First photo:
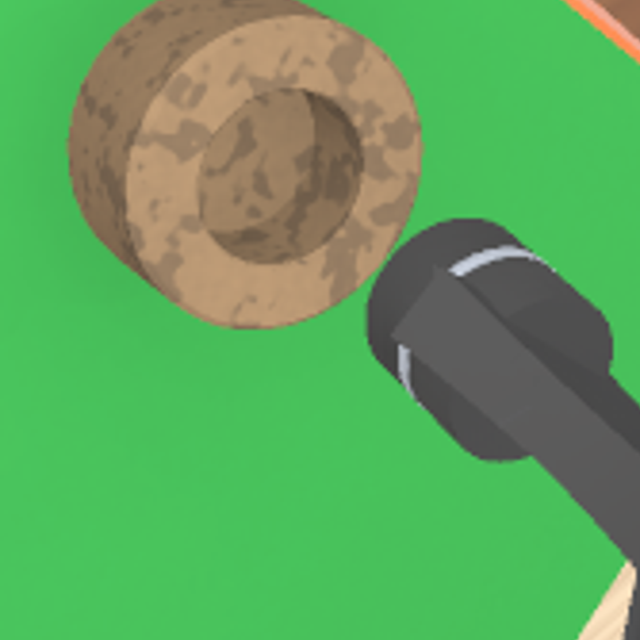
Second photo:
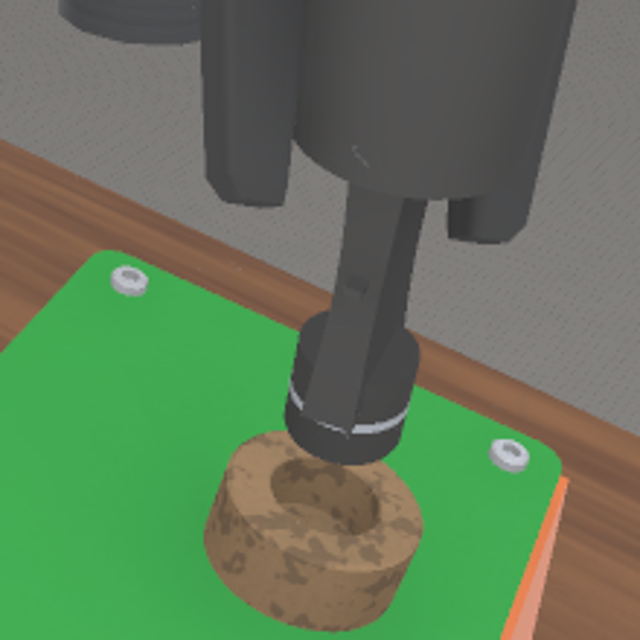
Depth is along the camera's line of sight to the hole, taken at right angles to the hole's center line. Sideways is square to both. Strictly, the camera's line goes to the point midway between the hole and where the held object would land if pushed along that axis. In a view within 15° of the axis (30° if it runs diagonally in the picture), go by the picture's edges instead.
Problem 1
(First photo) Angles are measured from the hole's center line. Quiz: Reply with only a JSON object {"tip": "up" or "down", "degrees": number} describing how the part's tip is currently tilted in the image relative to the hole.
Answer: {"tip": "up", "degrees": 7}

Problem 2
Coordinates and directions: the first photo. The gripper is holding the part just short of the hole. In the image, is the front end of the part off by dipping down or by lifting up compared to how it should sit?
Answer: up

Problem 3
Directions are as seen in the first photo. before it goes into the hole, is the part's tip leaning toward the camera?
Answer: yes

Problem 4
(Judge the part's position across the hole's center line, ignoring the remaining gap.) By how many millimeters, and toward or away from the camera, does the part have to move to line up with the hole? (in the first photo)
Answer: 4.9 mm toward the camera.

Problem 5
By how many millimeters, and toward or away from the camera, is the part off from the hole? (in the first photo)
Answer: 4.9 mm away from the camera.
